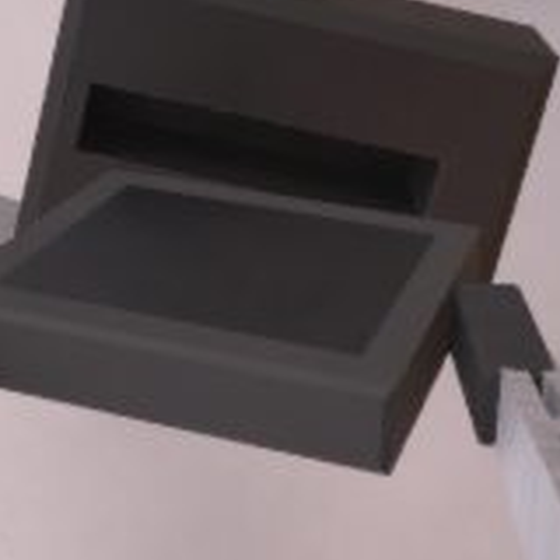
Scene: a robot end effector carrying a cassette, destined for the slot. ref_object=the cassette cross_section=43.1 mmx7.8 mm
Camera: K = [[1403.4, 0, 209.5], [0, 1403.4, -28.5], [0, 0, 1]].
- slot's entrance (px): (259, 156)
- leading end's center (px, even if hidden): (288, 227)
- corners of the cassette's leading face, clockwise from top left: (120, 174), (475, 231), (471, 286), (119, 224)
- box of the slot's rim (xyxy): [76, 83, 442, 227]
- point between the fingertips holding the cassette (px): (200, 308)
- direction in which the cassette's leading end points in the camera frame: [0.35, -0.16, 0.92]
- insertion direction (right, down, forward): [0.00, -0.23, 0.97]
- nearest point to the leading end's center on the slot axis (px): (263, 208)
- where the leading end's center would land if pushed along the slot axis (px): (281, 174)
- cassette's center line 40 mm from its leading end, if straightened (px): (312, 419)
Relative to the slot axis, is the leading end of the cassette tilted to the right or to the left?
right
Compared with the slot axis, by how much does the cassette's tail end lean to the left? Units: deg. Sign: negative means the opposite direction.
+20
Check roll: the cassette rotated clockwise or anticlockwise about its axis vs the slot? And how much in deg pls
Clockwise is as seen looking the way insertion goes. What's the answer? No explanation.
anticlockwise, 12 deg
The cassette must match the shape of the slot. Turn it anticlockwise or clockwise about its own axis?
clockwise
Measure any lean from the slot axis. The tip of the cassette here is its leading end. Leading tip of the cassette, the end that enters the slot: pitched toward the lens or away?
Away
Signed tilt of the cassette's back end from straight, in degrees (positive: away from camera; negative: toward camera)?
-6°
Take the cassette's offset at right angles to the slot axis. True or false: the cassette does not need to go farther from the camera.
True
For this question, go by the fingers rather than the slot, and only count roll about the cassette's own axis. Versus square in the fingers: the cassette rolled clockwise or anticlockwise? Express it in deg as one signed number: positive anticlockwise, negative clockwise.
-1
